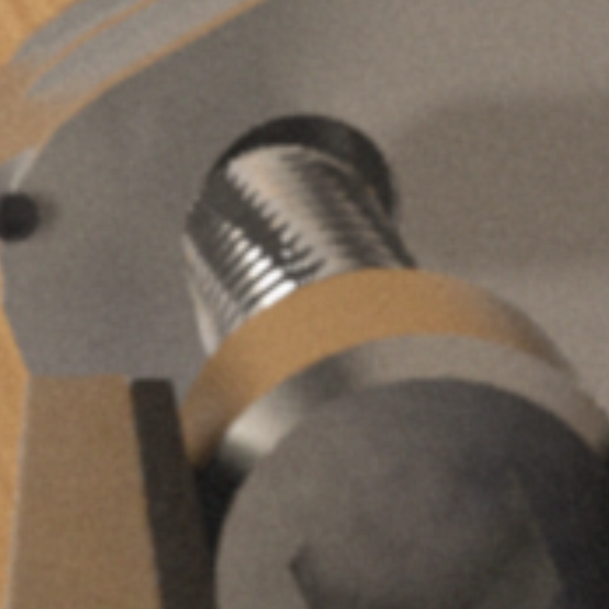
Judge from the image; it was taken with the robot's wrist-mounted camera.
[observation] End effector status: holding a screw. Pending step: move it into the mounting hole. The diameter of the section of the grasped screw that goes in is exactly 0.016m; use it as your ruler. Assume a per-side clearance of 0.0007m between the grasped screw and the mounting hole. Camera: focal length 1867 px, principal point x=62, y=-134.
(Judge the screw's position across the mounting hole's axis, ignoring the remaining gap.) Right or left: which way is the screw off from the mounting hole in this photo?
It's off to the left.
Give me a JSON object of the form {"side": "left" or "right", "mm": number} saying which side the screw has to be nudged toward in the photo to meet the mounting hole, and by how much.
{"side": "right", "mm": 4.1}
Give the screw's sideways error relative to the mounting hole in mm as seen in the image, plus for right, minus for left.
-4.1 mm
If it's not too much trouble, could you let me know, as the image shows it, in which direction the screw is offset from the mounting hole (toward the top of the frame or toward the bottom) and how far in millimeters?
Toward the top of the frame, 2.0 mm
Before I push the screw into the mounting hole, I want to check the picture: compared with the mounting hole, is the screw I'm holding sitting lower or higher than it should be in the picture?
higher
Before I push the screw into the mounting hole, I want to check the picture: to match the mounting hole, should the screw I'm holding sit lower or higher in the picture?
lower
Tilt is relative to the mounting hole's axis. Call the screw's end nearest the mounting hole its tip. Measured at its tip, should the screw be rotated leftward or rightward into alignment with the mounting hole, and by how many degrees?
Leftward, 5°
